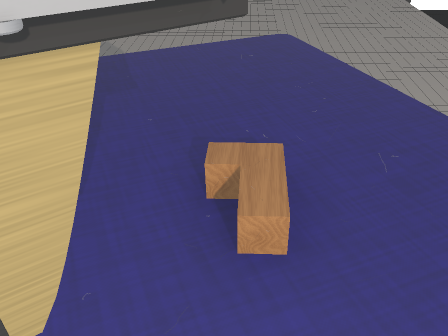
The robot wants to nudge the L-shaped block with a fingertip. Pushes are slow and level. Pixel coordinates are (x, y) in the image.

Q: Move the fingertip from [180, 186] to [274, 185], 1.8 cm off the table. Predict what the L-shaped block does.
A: It slides, and turns counterclockwise by about 25° (seen from above).
